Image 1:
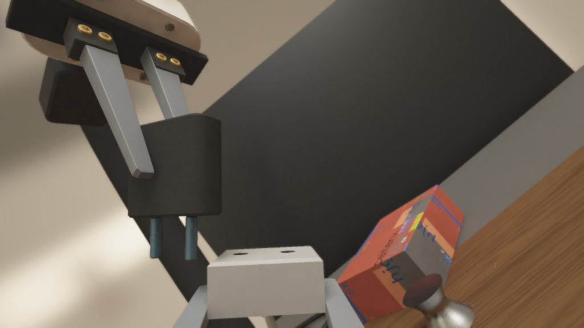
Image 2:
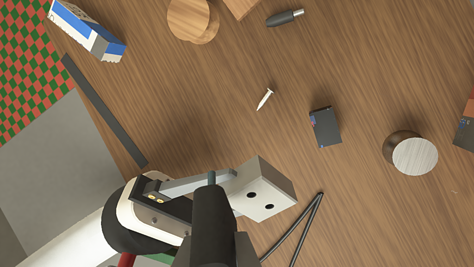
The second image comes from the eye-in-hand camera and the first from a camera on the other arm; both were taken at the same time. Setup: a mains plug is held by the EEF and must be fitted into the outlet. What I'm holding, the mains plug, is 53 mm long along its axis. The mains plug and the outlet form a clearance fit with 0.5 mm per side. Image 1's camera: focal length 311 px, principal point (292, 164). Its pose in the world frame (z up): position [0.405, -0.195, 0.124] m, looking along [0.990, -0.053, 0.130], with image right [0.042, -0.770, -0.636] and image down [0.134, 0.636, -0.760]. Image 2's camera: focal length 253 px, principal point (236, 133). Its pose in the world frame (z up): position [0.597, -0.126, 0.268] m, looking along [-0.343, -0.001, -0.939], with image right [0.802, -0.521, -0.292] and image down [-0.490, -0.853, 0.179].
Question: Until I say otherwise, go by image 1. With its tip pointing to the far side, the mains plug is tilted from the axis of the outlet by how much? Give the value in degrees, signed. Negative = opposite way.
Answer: 0
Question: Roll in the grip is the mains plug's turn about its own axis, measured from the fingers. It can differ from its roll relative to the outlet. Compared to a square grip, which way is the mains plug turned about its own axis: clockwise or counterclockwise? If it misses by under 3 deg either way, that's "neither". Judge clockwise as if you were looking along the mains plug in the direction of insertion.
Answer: Counterclockwise
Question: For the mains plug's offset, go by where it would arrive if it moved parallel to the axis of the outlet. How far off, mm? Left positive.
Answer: 35 mm
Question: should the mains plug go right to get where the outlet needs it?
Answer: yes
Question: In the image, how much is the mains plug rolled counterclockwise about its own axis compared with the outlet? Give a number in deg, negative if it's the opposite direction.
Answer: -30
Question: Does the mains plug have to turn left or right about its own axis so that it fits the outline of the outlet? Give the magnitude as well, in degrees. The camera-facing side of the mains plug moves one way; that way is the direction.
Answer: 30 deg right
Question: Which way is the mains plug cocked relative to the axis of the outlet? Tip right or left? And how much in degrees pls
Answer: 0 deg
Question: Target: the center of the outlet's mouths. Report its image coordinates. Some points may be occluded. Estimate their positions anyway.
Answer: (264, 252)
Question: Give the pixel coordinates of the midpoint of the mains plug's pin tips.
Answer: (172, 258)
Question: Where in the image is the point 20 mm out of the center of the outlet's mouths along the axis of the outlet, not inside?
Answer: (262, 203)
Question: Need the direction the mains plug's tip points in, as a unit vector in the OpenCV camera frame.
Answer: [0.04, 0.99, -0.14]
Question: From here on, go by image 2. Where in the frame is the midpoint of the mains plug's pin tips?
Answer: (216, 182)
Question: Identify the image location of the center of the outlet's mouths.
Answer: (260, 201)
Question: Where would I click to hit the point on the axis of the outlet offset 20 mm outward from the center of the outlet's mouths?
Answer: (266, 230)
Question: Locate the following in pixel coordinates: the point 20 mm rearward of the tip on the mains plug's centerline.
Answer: (216, 214)
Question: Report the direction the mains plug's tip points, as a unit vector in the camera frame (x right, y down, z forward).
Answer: [-0.08, -0.66, 0.75]
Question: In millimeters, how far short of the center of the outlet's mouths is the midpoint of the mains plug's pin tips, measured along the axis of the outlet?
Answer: 0 mm
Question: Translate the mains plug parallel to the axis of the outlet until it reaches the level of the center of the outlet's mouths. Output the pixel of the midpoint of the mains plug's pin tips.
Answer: (216, 182)
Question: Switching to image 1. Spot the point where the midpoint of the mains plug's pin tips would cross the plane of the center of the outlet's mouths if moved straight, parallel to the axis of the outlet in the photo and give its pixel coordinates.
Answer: (172, 259)
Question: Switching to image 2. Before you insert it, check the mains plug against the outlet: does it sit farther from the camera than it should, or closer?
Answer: Closer
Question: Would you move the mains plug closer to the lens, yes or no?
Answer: No
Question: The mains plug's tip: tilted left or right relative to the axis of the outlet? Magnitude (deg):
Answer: 0 deg
